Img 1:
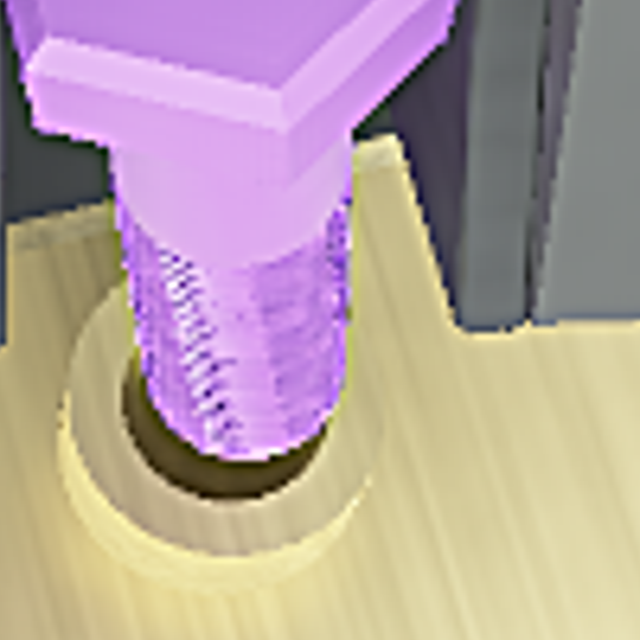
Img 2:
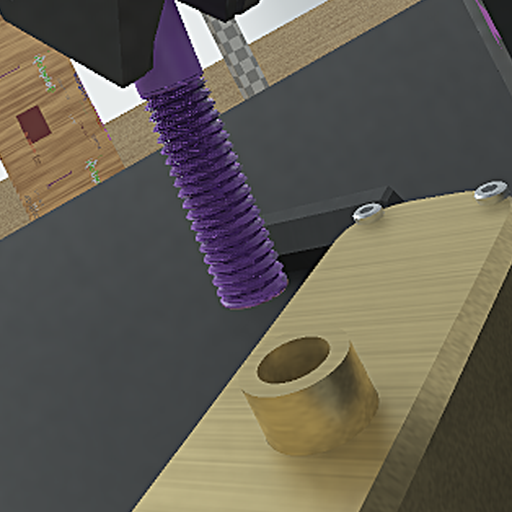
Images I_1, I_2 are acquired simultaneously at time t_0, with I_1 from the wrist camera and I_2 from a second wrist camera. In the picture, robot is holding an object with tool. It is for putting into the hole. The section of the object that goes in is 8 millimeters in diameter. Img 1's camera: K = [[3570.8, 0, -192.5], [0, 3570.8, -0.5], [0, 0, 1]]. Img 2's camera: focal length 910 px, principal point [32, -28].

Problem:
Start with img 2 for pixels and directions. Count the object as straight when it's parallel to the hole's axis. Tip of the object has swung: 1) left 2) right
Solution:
1
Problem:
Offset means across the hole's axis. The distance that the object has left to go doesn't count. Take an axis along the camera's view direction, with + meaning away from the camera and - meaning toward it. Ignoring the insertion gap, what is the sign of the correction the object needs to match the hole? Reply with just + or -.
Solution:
-
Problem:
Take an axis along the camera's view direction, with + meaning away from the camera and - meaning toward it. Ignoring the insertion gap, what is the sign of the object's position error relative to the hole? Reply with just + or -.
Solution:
+
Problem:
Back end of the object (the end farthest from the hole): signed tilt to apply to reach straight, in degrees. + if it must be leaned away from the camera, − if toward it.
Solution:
-4°
